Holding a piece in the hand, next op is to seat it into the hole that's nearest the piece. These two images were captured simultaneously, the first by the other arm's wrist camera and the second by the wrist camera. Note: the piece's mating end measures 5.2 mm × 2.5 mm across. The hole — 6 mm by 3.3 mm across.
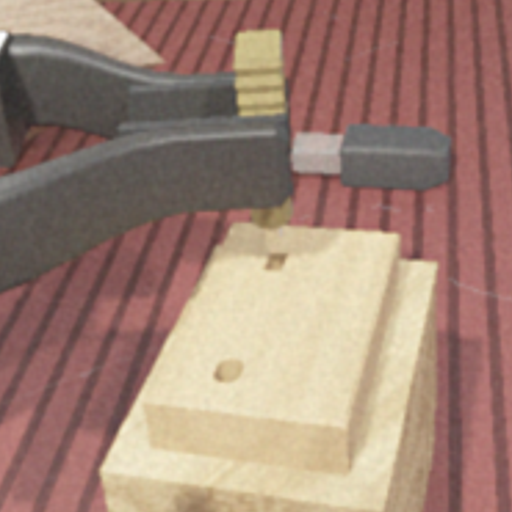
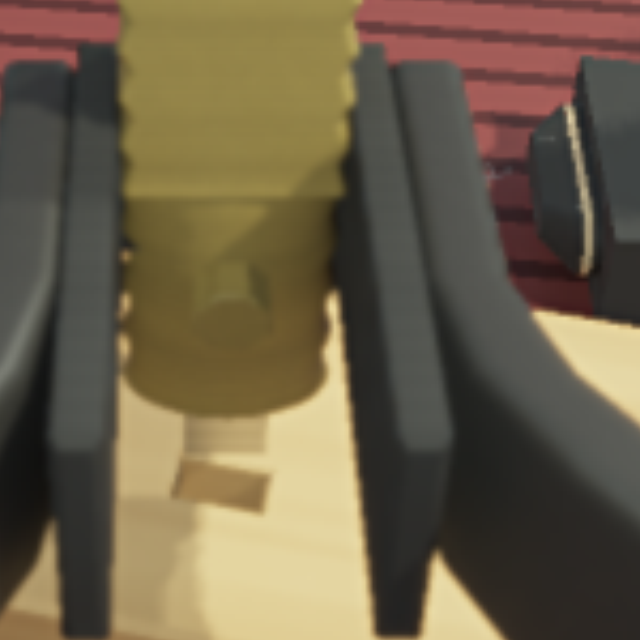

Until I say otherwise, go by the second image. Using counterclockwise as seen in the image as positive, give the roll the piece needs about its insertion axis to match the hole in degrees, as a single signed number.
-13
